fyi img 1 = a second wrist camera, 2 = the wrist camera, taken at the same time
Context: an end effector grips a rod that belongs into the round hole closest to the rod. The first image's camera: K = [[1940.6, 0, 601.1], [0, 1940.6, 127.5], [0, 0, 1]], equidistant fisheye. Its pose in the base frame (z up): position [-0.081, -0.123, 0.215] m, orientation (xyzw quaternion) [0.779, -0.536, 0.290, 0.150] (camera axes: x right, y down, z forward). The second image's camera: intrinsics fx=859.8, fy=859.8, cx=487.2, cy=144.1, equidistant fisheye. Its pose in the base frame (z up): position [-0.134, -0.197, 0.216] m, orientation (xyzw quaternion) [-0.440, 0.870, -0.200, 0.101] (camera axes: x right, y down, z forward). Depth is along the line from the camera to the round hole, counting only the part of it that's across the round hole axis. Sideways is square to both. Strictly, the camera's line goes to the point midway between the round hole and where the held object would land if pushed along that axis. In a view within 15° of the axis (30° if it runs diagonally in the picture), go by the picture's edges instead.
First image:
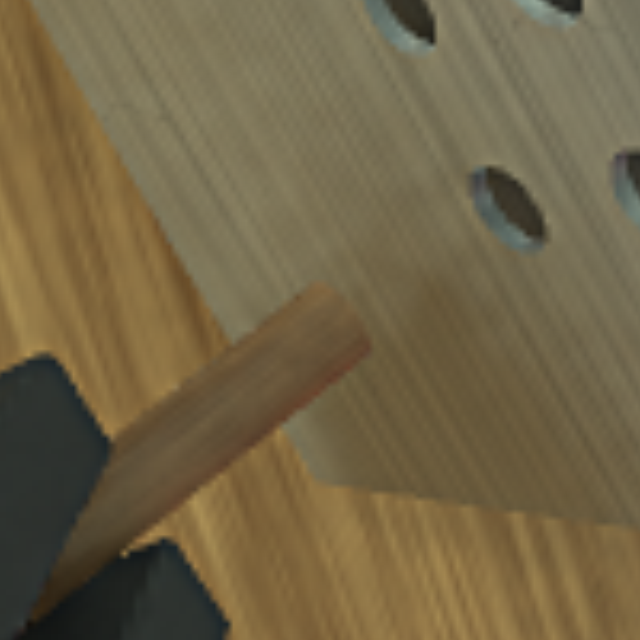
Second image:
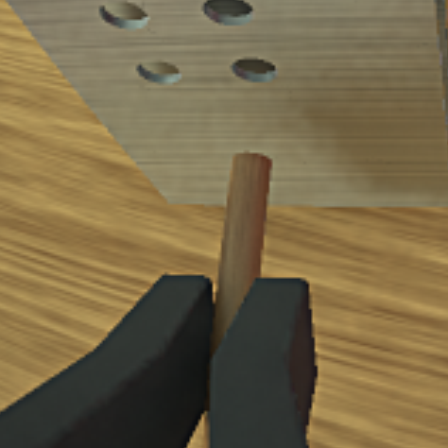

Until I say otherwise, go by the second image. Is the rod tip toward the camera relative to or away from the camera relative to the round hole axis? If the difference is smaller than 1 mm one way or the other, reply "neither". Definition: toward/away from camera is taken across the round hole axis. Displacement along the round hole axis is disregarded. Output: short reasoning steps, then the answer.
The second image: tip at (252, 160), round hole at (254, 70)
The first image: tip at (338, 320), round hole at (507, 210)
Let g be the gap along the axis, d the offset away from the second image's camera, and s the offset to the right in the second image
s ≈ 1.9 mm
In the second image it looks 16.8 mm out along the axis: 0.87 g + 0.5 d = 16.8
In the first image it looks -1.6 mm across the axis (down is positive): -0.59 d + 0.81 s = -1.6
Solving: g = 16.3 mm, d = 5.3 mm
Answer: Away
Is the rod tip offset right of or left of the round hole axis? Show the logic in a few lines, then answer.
Tip at (252, 160), round hole at (254, 70)
Gap along the axis ≈ 16.4 mm
Pushed straight in, it lands at (262, 84)
Its miss has a component of 9.5 px right
Scale that way ≈ 5.13 px/mm
Offset = 9.5 / 5.13 = 1.9 mm
Answer: Right
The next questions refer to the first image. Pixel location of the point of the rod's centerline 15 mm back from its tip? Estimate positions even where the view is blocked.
(205, 424)
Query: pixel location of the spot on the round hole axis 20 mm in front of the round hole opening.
(339, 343)
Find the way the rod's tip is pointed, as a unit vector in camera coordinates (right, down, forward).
[0.66, -0.52, 0.55]
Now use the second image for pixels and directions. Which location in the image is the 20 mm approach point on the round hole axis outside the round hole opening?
(241, 166)
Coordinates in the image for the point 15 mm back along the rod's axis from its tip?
(243, 236)
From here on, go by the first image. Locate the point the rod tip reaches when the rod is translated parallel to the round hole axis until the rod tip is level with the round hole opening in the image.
(473, 214)
